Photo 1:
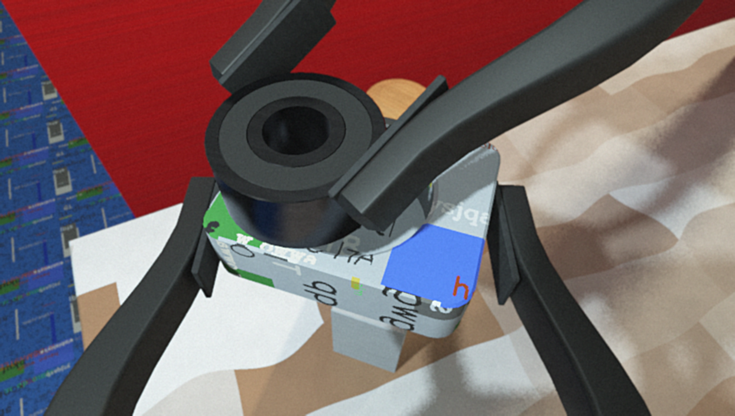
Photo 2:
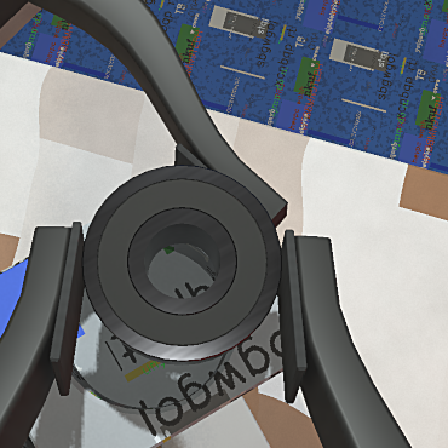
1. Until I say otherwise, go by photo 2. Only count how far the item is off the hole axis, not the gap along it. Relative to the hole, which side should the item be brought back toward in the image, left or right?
Left
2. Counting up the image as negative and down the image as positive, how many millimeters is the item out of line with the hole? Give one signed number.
-10 mm
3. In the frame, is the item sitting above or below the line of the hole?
Above
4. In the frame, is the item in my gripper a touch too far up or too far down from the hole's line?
up
